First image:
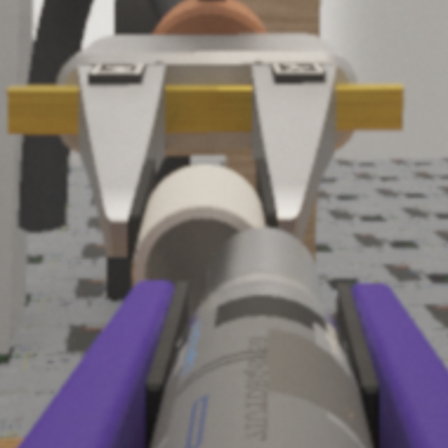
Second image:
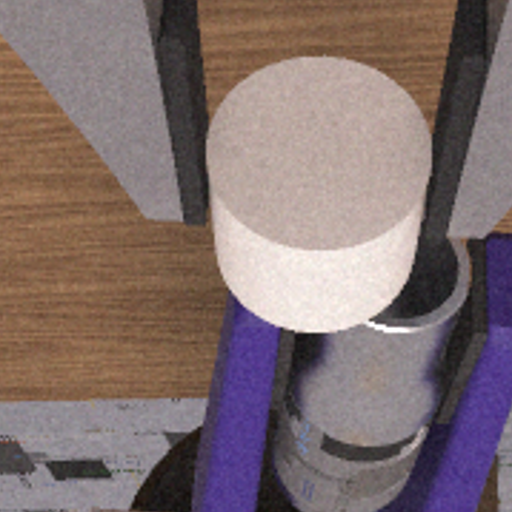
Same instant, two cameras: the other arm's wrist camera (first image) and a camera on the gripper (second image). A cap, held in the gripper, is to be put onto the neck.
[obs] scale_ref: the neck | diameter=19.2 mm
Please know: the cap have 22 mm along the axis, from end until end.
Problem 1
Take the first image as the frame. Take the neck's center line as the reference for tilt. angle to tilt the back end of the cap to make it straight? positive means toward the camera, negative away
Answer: -4°

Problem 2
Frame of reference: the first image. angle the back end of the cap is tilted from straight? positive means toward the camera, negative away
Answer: +4°

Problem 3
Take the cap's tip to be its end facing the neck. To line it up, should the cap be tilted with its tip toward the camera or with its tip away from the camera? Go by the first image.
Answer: Tilt it 4° with its tip toward the camera.

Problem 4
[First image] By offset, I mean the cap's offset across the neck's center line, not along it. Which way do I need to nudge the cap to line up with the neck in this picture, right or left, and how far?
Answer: Right, 10.7 mm

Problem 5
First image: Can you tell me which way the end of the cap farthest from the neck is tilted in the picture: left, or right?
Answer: Left

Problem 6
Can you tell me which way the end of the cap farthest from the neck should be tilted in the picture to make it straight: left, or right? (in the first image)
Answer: Right

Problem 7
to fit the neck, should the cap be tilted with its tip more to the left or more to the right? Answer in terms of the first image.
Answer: left
